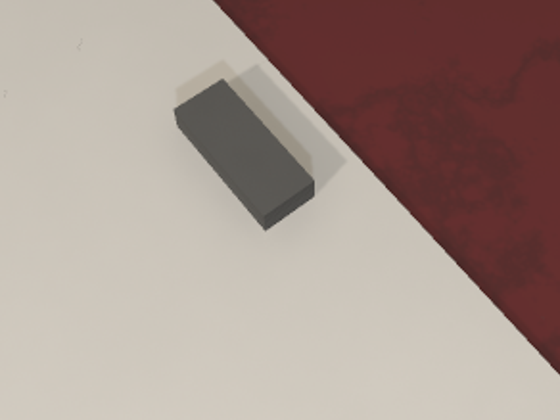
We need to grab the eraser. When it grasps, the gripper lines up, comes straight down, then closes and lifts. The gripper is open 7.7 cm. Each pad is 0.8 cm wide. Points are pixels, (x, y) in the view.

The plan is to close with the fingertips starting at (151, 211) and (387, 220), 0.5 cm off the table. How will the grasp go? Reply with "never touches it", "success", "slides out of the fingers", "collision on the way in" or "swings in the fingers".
slides out of the fingers
